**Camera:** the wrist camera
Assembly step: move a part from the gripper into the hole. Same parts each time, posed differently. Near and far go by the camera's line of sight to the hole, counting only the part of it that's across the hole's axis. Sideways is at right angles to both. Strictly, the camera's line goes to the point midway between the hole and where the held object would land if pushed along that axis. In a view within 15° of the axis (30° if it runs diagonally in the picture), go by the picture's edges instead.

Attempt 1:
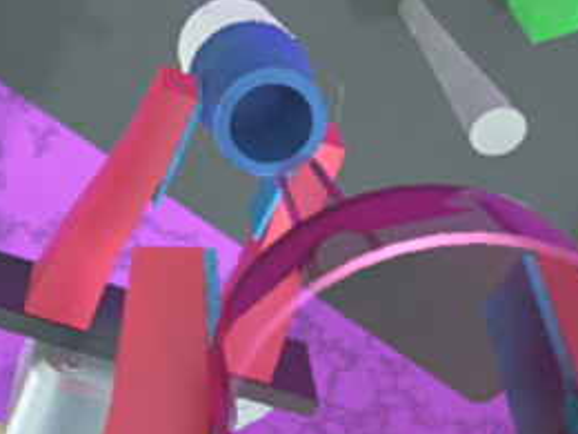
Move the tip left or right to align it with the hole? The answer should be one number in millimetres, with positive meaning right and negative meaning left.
0.0
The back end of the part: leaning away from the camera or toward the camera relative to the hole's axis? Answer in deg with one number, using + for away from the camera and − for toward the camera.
0
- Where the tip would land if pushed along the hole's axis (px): (271, 124)
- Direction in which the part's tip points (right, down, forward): [0.00, -0.35, 0.94]

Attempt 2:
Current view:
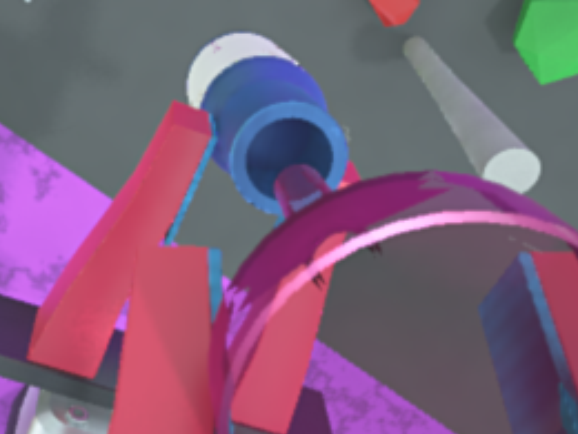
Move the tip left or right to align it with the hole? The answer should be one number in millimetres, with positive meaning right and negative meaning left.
2.3
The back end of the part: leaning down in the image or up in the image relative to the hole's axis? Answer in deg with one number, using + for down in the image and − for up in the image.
0
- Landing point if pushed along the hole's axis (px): (276, 152)
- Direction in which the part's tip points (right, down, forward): [0.00, -0.31, 0.95]

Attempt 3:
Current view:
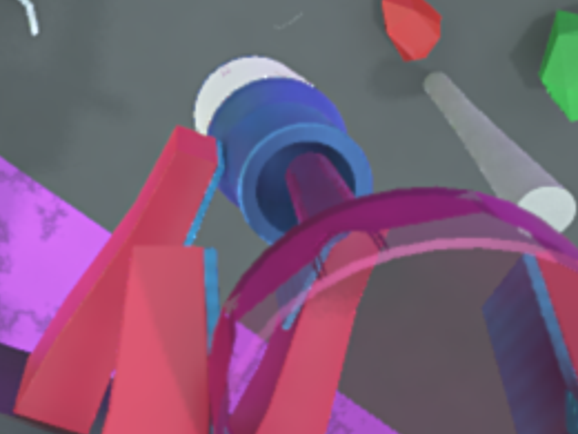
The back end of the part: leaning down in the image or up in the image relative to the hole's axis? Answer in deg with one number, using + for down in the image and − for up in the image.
7
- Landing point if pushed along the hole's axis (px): (306, 171)
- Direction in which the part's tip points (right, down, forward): [0.03, -0.36, 0.93]

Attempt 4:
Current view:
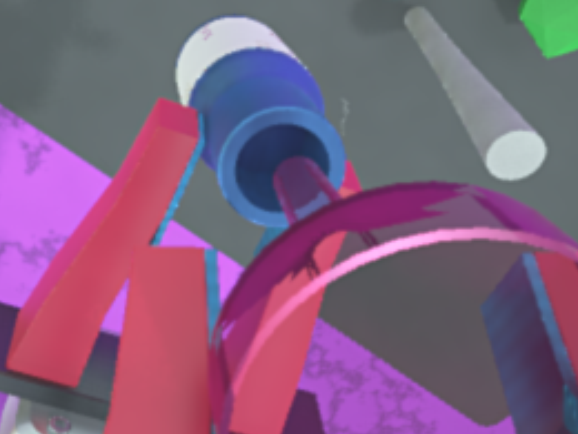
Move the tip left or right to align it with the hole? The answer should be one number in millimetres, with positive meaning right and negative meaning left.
-1.3
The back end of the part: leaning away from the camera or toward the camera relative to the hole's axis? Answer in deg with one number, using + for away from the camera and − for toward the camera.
0
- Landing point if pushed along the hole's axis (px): (286, 160)
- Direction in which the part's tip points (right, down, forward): [-0.01, -0.34, 0.94]

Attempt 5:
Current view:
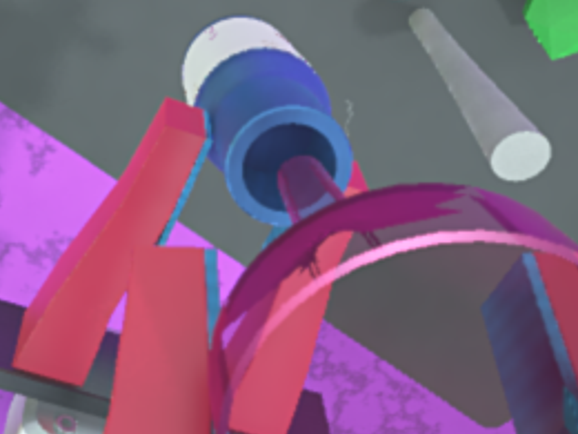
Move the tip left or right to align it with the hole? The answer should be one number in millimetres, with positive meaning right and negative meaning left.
-0.9
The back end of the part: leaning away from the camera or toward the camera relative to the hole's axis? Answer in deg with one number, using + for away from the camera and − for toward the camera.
0
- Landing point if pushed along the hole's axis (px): (290, 158)
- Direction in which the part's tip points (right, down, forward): [0.00, -0.35, 0.94]

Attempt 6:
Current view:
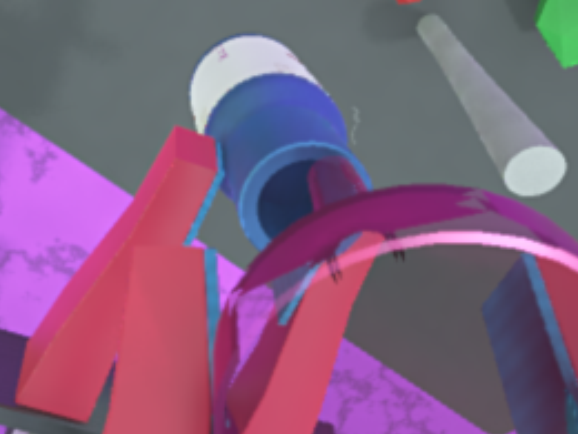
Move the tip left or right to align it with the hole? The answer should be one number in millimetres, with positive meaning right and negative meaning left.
-5.5
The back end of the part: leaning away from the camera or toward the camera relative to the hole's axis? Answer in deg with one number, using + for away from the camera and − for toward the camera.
-3
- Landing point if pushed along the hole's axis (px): (330, 175)
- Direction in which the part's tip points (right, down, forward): [0.09, -0.35, 0.93]

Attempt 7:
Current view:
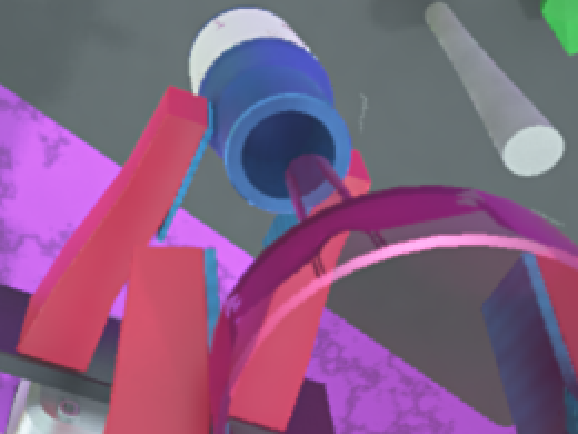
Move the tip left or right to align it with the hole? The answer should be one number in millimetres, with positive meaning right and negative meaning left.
-1.5
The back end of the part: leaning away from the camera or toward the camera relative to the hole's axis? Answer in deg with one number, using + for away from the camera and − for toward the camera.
0
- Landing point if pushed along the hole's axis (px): (297, 153)
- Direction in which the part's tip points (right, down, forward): [0.03, -0.36, 0.93]

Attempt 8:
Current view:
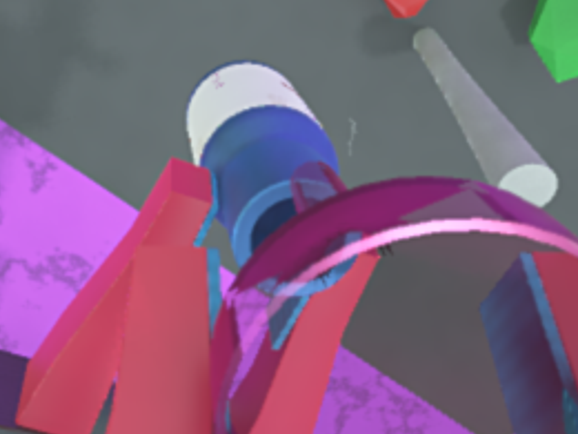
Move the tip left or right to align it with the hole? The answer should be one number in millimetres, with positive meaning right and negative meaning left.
-6.2
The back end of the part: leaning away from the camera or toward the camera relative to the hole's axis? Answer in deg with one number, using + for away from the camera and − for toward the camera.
-3
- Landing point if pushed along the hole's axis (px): (309, 176)
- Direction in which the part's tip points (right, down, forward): [0.04, -0.32, 0.95]
